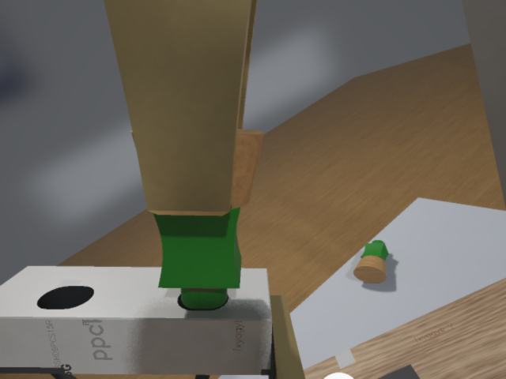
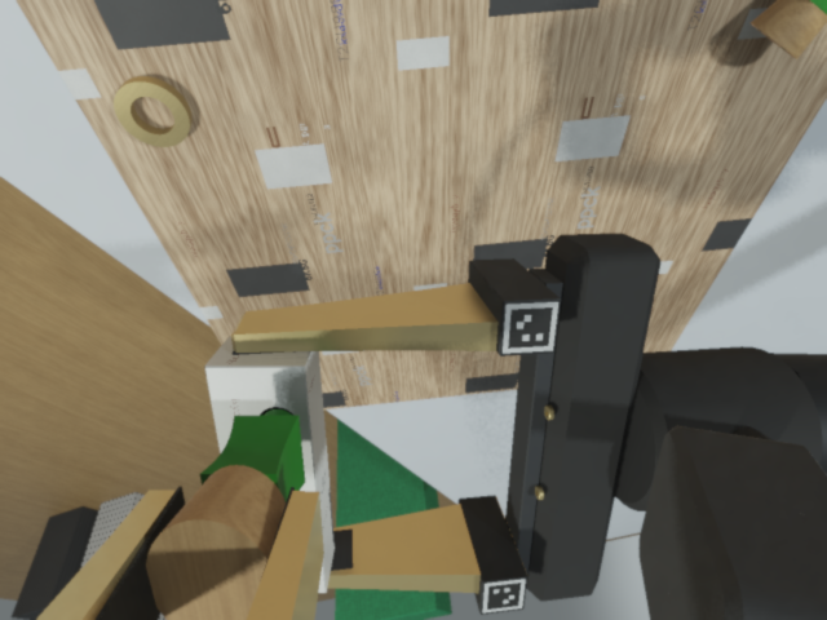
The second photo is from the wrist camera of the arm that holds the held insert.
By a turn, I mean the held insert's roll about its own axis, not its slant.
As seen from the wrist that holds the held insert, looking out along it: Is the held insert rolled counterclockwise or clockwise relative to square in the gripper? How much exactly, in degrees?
Counterclockwise, 1°
